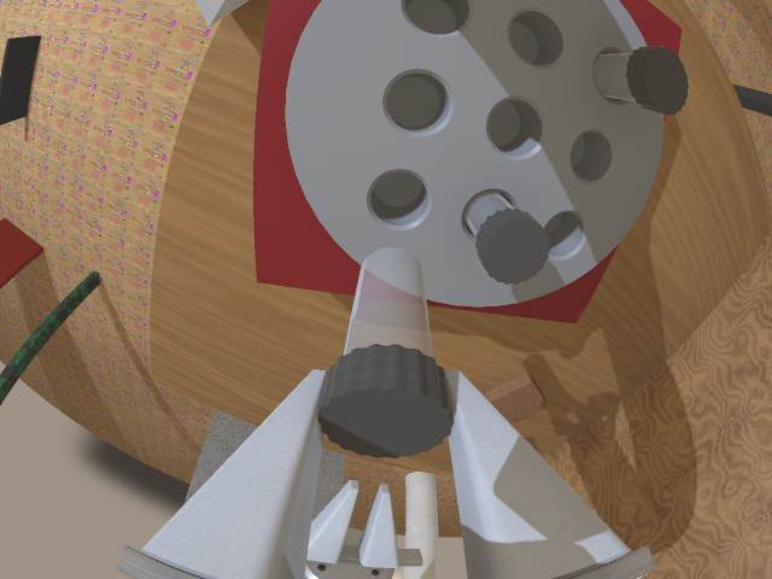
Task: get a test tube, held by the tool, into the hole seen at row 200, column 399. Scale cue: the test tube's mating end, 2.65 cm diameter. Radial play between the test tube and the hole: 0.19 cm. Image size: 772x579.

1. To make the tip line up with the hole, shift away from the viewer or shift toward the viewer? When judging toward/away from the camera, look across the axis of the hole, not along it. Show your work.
Tip at (391, 274), hole at (399, 200)
Gap along the axis ≈ 44.1 mm
Pushed straight in, it lands at (390, 232)
Its miss has a component of 30.5 px away from the viewer
Scale that way ≈ 1.74 px/mm
Offset = 30.5 / 1.74 = 17.5 mm
Answer: Toward

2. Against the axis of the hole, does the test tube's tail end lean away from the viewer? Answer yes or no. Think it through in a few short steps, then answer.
If it were straight, the test tube would be seen about 32° from end-on
It's seen about 30° from end-on
Its tail end leans 32 - 30 = 2° toward the viewer, so its tip points away from the viewer
Answer: No

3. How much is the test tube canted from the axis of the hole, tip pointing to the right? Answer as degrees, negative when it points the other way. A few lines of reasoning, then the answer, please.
Tip at (391, 274)
50 mm back along its center line: (388, 360)
If it were straight, that would be at (394, 363)
The difference has a component of 5.8 px to the left
At about 3.36 px/mm, that's 5.8 / 3.36 = 1.7 mm
Its tail end leans asin(1.7 / 50) = 2° that way, so its tip points to the right
Answer: 2

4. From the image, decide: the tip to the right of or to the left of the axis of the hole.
Left

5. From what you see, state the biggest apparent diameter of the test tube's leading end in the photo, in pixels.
56 px

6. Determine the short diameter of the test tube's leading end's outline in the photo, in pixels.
48 px

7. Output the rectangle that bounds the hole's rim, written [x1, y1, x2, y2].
[370, 172, 428, 227]

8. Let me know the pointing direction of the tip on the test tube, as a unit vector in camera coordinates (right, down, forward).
[0.03, -0.54, 0.84]

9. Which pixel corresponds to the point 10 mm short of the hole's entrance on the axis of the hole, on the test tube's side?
(400, 207)
